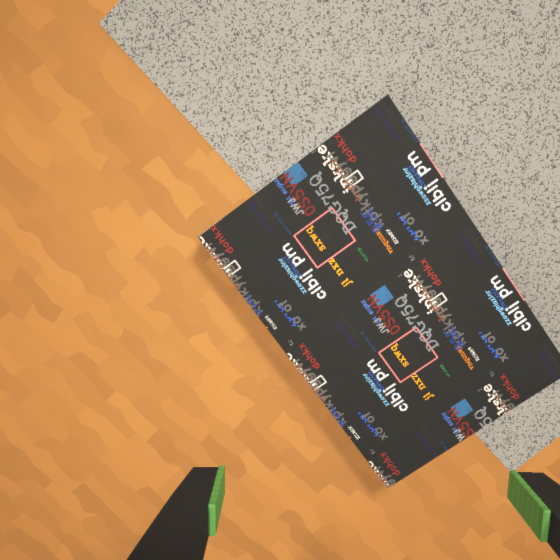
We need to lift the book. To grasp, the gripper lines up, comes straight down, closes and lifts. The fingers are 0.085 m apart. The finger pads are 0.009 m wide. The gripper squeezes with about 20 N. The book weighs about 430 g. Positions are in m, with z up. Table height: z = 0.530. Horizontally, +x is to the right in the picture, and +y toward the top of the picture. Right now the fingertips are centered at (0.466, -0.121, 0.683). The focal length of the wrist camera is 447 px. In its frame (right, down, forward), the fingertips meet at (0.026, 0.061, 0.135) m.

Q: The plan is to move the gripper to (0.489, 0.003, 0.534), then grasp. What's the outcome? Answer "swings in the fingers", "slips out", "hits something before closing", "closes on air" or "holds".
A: slips out

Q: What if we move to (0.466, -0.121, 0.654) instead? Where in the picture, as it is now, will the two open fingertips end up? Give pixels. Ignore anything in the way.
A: (236, 431) and (468, 434)
